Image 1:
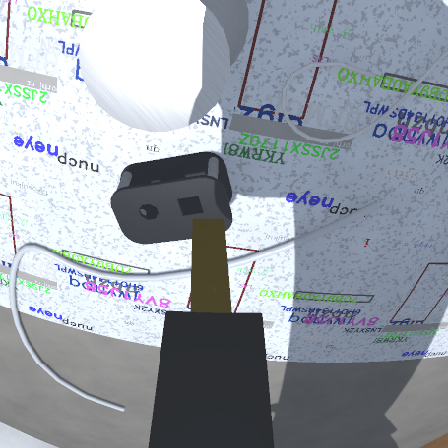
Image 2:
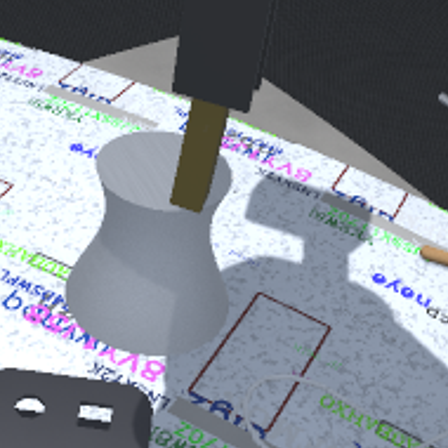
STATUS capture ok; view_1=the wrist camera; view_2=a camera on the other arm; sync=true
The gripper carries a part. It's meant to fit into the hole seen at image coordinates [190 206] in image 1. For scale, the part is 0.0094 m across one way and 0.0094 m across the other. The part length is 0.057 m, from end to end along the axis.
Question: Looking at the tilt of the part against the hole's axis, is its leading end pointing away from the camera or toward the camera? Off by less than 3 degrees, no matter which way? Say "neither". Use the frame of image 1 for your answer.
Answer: neither

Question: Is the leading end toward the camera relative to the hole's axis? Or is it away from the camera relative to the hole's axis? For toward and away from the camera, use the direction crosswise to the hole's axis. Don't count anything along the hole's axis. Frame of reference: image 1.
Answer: toward

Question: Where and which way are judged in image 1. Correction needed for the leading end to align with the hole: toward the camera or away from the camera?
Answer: away

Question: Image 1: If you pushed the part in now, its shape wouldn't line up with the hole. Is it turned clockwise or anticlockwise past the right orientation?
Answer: It's turned clockwise past it.

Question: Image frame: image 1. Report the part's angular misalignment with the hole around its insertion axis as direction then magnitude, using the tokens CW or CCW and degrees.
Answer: CW 14

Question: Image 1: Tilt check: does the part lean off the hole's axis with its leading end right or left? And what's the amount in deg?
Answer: 3 degrees left

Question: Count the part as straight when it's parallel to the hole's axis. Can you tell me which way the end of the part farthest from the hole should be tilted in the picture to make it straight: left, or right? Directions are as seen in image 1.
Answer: Left

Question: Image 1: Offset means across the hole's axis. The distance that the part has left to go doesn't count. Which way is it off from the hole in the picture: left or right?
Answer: Right

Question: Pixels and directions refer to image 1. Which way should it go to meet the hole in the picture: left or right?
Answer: Left
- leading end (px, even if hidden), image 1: (208,230)
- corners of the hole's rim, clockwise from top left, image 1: (177,199), (198,196), (203,212), (182,215)
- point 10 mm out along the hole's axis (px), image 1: (188,219)
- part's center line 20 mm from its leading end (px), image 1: (209,276)
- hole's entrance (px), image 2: (95,415)
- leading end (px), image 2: (188,200)
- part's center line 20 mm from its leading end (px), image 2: (201,146)
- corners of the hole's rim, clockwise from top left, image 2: (81,401), (112,405), (108,430), (77,425)
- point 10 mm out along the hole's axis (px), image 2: (97,395)
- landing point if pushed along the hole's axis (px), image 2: (164,344)
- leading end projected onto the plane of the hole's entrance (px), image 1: (214,135)

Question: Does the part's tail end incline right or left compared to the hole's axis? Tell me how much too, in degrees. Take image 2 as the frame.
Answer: 3 degrees right

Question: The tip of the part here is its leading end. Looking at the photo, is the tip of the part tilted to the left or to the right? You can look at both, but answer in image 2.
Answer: To the left.

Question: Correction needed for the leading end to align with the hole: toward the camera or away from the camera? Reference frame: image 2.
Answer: toward

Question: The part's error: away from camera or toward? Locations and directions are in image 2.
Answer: Away from the camera.
